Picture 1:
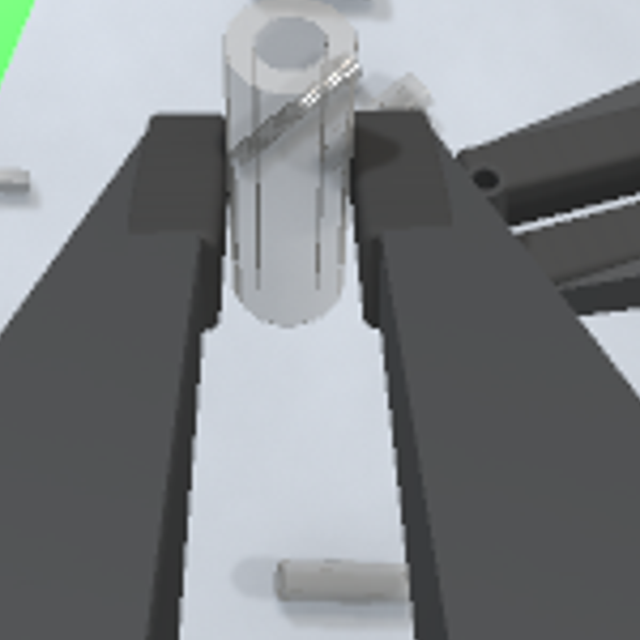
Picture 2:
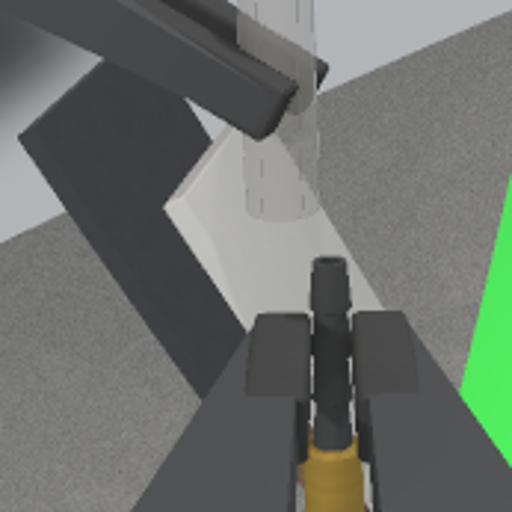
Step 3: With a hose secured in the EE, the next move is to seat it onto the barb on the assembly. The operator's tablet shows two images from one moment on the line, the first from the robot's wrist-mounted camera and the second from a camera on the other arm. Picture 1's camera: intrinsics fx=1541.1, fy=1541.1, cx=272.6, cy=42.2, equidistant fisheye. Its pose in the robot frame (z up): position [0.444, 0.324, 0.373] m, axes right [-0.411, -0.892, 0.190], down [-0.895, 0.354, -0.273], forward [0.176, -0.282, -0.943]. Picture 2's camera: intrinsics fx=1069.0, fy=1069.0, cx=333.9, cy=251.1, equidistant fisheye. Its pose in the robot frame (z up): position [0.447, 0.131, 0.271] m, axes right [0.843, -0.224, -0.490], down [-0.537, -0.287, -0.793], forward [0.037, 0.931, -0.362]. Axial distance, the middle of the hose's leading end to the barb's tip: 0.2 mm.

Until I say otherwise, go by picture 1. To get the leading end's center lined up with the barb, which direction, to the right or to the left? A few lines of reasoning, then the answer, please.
Leading end at (287, 280), barb at (485, 179)
Gap along the axis ≈ 0.2 mm
Pushed straight on, it lands at (287, 282)
Its miss has a component of 189.9 px to the left
Scale that way ≈ 9.57 px/mm
Offset = 189.9 / 9.57 = 19.8 mm
Final answer: right
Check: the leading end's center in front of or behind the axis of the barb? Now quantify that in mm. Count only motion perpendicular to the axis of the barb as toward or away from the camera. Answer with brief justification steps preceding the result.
Picture 1: leading end at (287, 280), barb at (485, 179)
Picture 2: leading end at (282, 210), barb at (329, 260)
Let g be the gap along the axis, d the offset away from picture 1's camera, and s the offset to the right in picture 1
s ≈ -19.8 mm
In picture 1 it looks -13.1 mm out along the axis: 0.62 g + 0.78 d + 0.08 s = -13.1
In picture 2 it looks 7.9 mm out along the axis: 0.95 g - 0.11 d - 0.3 s = 7.9
Solving: g = 0.3 mm, d = -15.0 mm
Final answer: in front, 15.0 mm
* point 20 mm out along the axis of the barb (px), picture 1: (502, 54)
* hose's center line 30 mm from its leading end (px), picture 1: (289, 87)
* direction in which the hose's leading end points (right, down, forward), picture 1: [0.00, 0.68, 0.74]
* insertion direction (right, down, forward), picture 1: [0.02, 0.68, 0.73]
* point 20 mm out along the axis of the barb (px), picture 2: (326, 112)
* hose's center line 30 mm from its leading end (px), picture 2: (276, 16)
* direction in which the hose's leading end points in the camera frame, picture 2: [0.02, 0.94, 0.33]
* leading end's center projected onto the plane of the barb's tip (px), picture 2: (282, 212)
